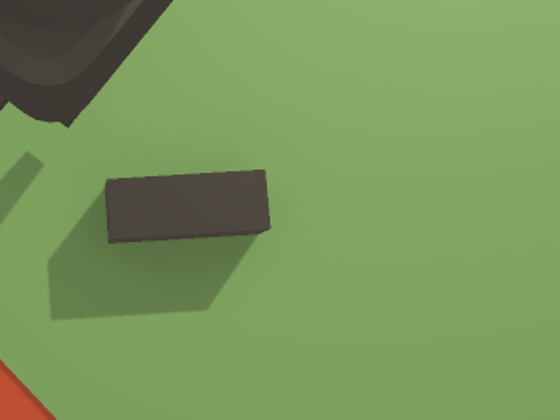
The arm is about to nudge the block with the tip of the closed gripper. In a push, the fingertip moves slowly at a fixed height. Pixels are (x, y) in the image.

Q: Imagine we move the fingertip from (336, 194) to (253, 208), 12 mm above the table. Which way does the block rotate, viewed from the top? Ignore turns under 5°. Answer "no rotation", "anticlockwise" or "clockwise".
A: no rotation
